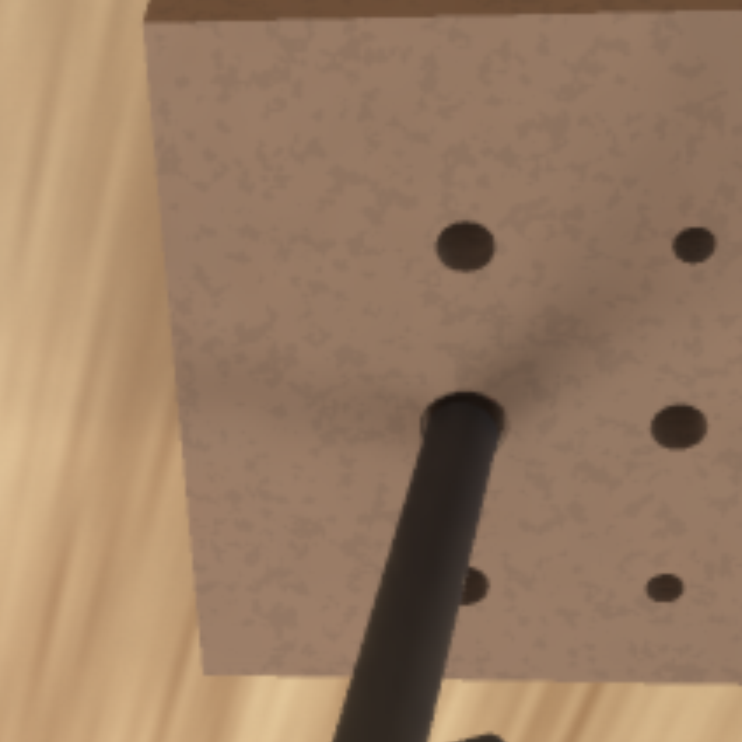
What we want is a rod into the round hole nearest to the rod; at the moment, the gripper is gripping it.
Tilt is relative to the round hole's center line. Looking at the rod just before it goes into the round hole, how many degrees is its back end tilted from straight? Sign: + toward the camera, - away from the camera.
+8°
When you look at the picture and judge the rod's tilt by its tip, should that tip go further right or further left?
The tip should go further left.
